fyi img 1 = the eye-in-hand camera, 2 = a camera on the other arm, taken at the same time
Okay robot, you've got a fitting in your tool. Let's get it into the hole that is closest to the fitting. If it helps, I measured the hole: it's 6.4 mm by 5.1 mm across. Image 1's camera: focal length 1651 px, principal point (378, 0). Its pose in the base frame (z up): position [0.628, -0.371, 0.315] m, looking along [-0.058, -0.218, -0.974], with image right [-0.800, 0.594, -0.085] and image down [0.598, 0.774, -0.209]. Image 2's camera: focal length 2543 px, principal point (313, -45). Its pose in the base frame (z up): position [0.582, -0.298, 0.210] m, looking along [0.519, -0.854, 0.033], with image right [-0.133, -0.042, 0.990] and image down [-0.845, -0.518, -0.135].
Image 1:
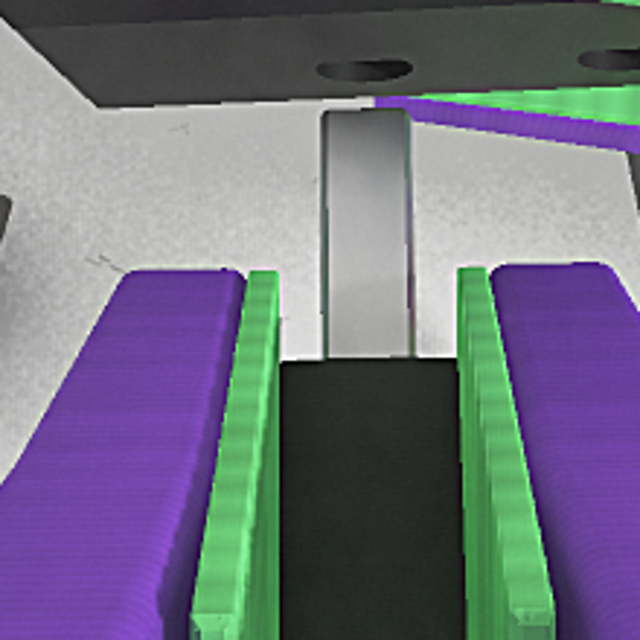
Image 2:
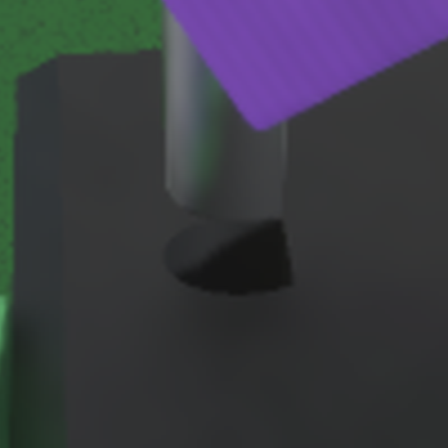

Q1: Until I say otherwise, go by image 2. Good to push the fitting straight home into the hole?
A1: No. Twist the fitting 6.1 deg counterclockwise, as seen from its back end. Then slide it straight in.
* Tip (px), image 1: (365, 114)
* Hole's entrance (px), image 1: (364, 69)
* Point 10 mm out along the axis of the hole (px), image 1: (366, 220)
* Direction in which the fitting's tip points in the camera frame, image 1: [-0.02, -0.95, 0.31]
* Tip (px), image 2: (241, 187)
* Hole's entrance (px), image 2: (241, 254)
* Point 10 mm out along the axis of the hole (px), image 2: (237, 30)
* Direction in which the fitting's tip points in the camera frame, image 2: [0.01, 0.92, 0.39]
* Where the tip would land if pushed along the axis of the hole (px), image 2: (242, 254)
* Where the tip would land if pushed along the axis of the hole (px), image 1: (364, 69)
